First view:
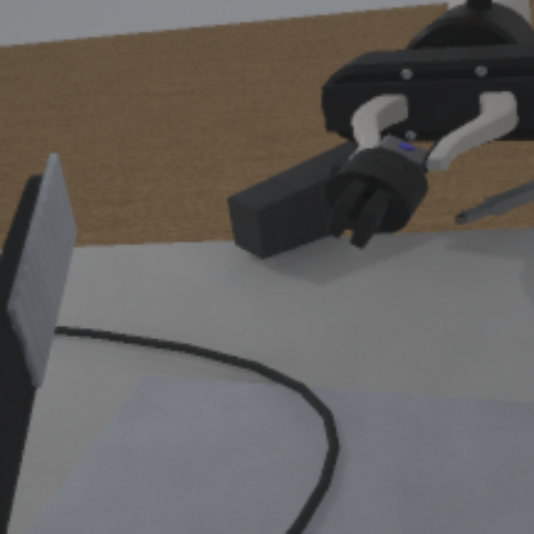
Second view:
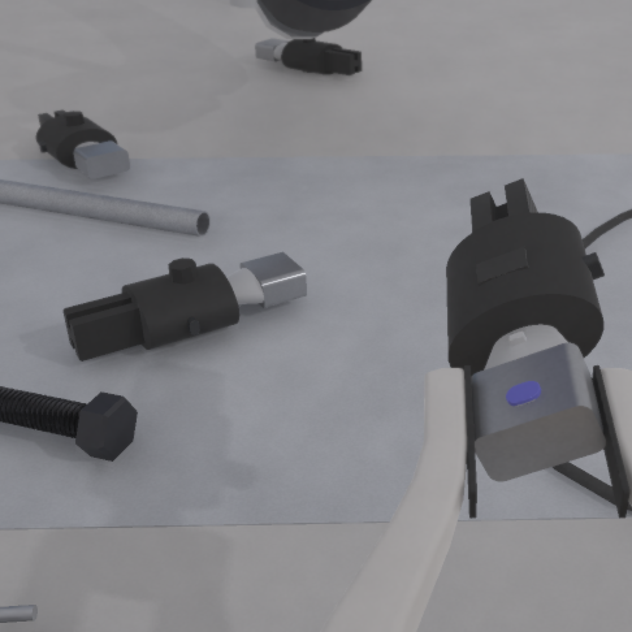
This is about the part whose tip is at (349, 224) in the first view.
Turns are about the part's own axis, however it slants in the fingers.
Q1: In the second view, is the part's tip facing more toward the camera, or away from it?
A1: away

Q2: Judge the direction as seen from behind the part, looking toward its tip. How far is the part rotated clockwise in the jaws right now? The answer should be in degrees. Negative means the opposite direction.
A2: -24
